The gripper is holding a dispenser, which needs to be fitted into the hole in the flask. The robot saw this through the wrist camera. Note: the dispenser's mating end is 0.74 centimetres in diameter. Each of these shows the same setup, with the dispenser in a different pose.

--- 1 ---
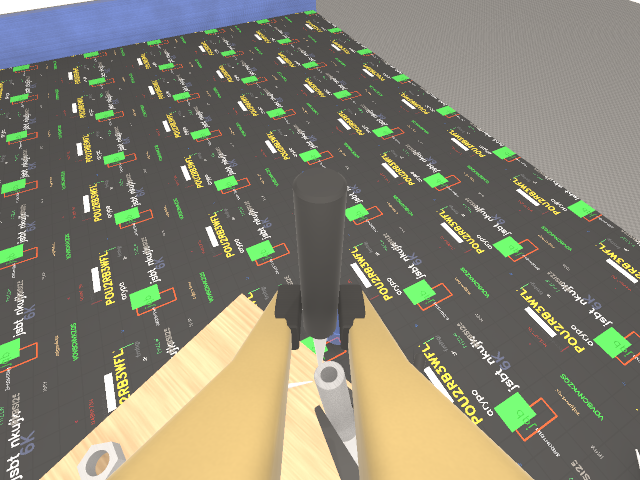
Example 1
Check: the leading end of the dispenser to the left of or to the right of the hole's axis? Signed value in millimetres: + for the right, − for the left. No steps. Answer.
-3.3
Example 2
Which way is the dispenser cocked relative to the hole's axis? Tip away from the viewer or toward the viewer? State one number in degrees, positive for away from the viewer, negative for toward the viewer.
13
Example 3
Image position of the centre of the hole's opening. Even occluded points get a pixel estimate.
(329, 374)
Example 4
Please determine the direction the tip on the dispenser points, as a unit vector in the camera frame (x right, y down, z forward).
[0.00, 0.66, 0.75]

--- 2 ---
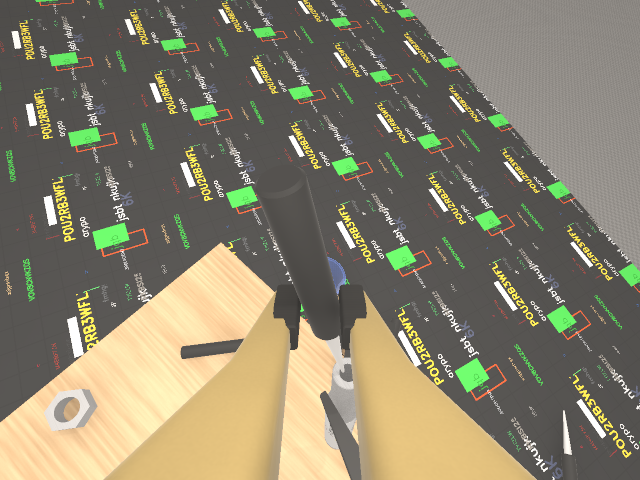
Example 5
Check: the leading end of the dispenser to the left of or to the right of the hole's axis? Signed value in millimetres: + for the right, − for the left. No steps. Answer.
-2.6
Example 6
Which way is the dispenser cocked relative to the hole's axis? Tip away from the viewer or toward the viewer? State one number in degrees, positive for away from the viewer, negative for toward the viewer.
0
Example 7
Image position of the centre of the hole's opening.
(348, 372)
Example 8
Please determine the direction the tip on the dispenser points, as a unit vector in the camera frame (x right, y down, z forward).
[0.18, 0.68, 0.71]

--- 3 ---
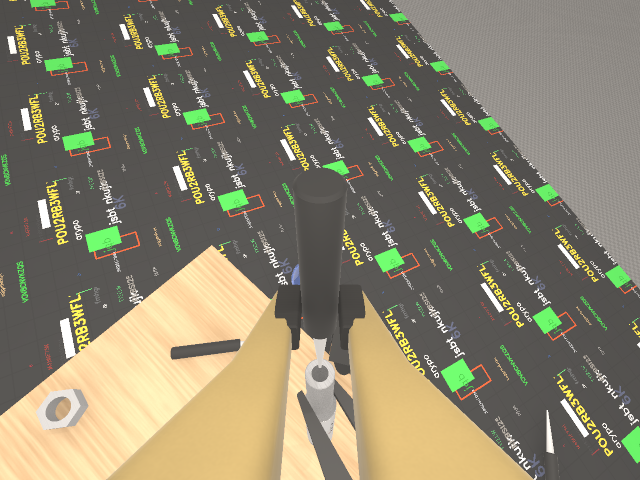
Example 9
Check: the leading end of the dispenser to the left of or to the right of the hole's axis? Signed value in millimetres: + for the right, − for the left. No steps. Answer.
0.0
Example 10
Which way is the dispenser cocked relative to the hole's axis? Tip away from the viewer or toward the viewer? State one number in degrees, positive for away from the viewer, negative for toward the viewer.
0
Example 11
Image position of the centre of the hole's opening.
(319, 373)
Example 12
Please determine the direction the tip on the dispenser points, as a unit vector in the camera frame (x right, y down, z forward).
[0.00, 0.66, 0.75]
